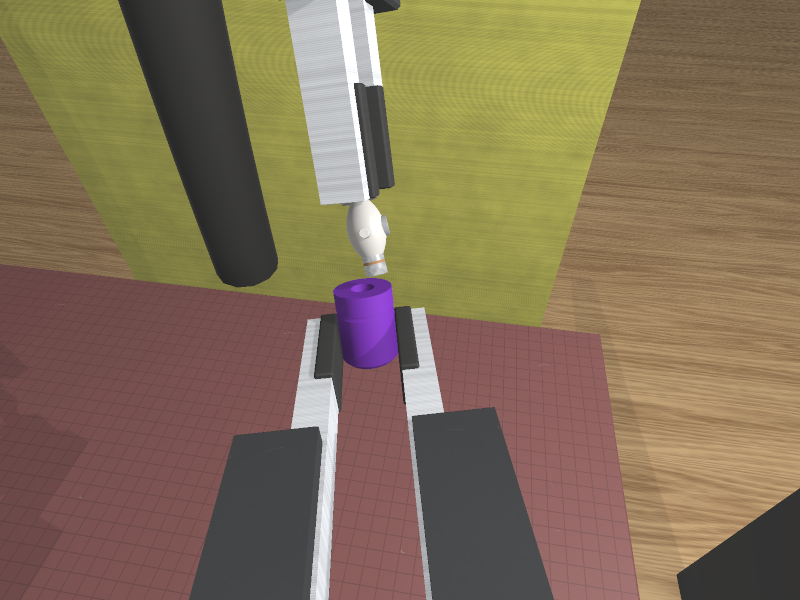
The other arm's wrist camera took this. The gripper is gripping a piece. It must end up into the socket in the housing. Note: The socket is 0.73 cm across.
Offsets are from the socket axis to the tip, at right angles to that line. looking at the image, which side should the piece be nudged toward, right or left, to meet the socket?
left
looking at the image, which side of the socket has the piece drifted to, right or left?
right
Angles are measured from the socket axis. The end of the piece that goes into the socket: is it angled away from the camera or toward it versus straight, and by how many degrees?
Toward the camera, 15°
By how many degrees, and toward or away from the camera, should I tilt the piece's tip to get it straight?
15 degrees, away from the camera.
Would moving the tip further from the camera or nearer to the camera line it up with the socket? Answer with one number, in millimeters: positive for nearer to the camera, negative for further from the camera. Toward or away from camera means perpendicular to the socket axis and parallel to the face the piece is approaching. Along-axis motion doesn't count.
-5
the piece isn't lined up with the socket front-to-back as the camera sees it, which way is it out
forward, toward the camera
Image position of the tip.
(377, 274)
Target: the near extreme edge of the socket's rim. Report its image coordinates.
(362, 291)
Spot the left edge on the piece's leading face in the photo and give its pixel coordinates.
(366, 277)
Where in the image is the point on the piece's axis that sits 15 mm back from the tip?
(364, 224)
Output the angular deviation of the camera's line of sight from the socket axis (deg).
71
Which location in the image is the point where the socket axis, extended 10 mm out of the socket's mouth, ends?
(358, 256)
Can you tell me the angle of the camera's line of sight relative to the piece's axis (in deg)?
86
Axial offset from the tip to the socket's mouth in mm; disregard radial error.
5 mm
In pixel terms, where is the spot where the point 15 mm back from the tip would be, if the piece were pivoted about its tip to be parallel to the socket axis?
(371, 224)
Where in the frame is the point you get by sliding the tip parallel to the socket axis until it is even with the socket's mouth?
(379, 291)
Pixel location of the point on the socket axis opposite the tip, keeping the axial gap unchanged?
(360, 271)
